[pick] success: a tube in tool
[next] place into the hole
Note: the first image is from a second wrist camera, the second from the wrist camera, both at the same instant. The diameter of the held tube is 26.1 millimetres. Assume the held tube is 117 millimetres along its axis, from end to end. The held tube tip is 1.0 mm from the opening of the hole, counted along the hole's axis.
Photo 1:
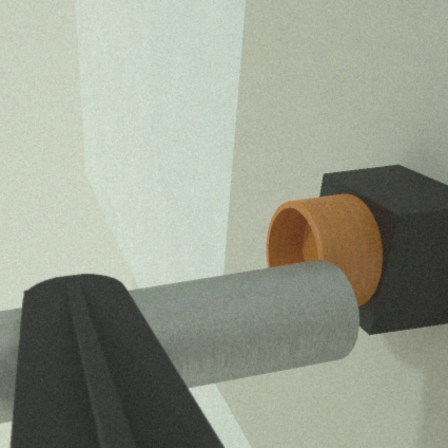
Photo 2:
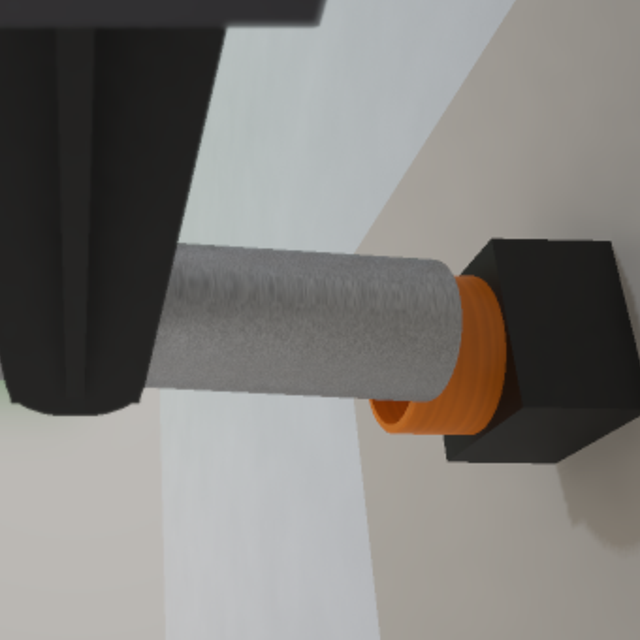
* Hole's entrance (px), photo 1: (291, 258)
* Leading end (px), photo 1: (324, 310)
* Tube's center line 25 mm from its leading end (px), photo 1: (233, 326)
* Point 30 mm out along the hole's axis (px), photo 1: (189, 272)
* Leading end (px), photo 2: (427, 330)
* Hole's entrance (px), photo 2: (390, 354)
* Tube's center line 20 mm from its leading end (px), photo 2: (320, 324)
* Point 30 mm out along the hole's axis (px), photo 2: (245, 351)
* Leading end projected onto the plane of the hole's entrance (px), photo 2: (432, 331)
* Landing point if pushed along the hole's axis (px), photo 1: (328, 309)

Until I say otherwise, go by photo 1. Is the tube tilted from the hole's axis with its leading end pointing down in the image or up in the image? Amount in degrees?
1° up

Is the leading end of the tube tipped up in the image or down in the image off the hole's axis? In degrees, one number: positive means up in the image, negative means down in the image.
+1

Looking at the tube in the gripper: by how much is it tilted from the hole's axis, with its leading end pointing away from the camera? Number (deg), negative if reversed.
+4

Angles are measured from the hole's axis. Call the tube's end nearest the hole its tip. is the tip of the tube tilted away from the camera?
yes

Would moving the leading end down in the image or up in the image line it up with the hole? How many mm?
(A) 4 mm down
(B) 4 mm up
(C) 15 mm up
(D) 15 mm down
C

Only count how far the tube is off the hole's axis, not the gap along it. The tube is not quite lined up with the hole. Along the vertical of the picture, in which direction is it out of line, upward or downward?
Downward

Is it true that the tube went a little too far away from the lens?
No

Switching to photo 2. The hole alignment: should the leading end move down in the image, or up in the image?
Down

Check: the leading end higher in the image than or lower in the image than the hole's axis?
Higher

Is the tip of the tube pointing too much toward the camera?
No

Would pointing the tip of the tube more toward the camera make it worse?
No
